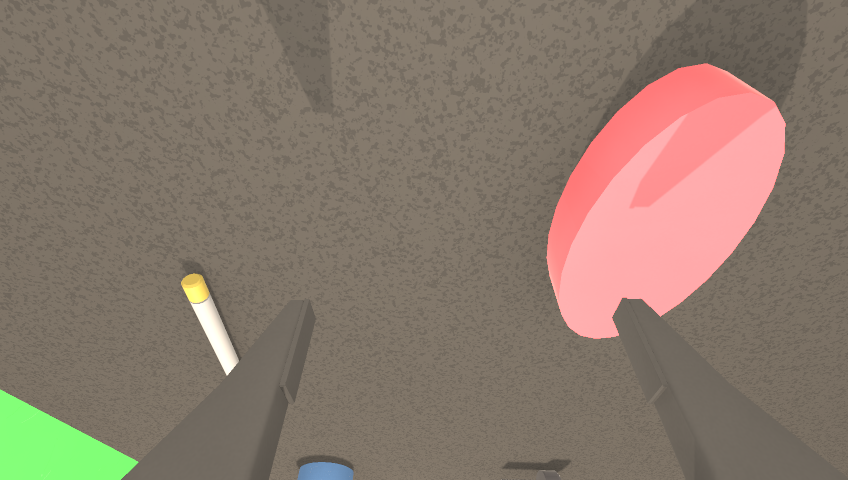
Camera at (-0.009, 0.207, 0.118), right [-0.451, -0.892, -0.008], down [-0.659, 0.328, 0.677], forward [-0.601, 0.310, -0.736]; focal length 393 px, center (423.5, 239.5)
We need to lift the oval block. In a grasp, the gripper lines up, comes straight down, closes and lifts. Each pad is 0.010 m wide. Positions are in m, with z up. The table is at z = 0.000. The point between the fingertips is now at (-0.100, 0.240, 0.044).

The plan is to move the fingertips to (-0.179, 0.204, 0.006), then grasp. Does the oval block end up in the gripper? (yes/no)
no
